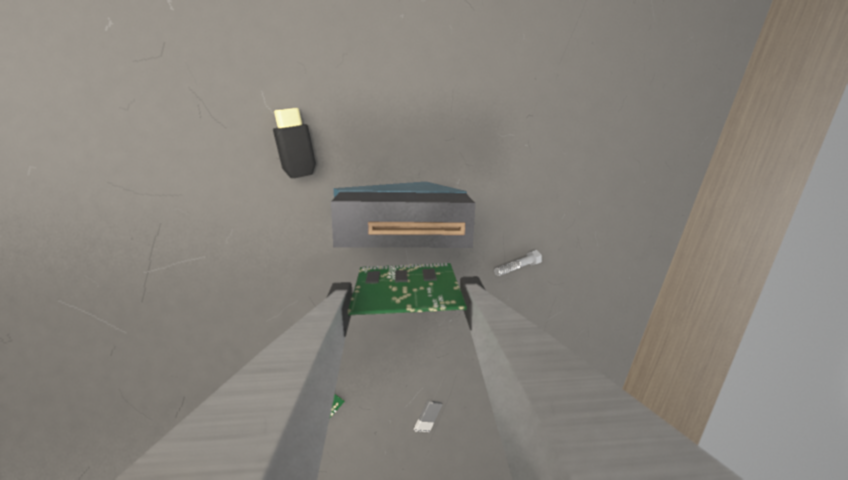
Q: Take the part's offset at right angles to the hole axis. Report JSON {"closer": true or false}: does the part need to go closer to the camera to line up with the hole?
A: {"closer": true}

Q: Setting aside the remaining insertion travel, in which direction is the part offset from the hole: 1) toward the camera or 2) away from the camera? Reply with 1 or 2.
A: 2

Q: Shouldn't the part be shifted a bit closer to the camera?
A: Yes

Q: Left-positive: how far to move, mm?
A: -8.1 mm

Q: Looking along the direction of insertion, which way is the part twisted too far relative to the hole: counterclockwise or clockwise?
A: counterclockwise

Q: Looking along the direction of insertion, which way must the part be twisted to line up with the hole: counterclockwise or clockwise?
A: clockwise
